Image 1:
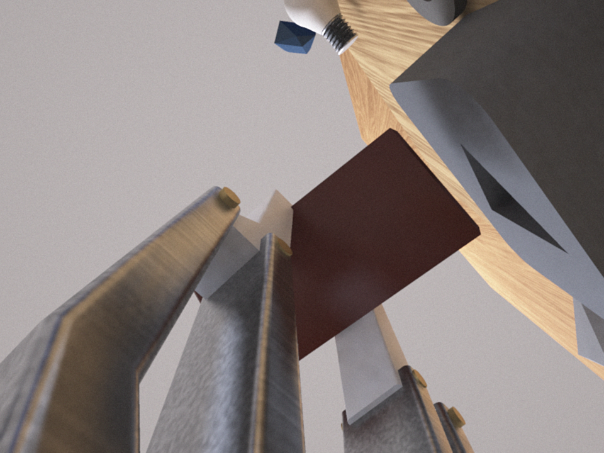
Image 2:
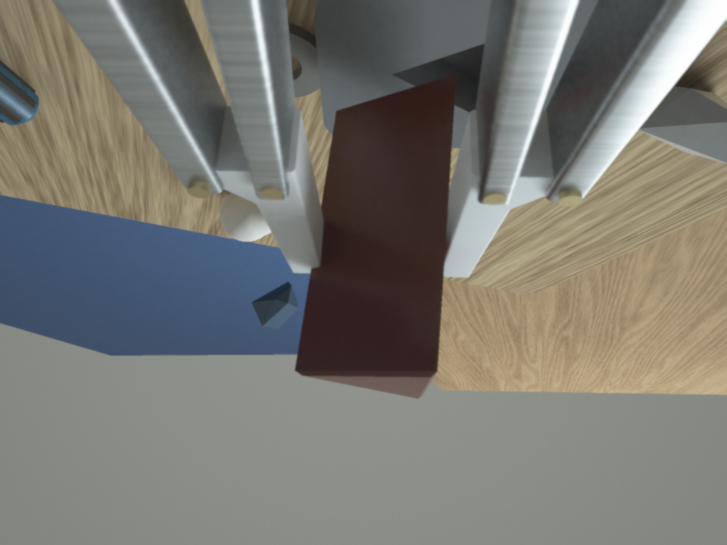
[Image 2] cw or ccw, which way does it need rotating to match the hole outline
cw

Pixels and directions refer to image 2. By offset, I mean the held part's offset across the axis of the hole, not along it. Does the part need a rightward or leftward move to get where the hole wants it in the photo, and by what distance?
Rightward, 19 mm

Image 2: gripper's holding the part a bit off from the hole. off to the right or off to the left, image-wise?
to the left

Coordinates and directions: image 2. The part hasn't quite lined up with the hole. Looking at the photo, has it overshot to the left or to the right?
It has overshot to the left.

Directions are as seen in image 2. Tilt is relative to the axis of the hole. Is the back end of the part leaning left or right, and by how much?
Left, 2.9°

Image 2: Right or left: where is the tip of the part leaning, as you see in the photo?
right

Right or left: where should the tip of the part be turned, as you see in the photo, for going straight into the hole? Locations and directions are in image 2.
left
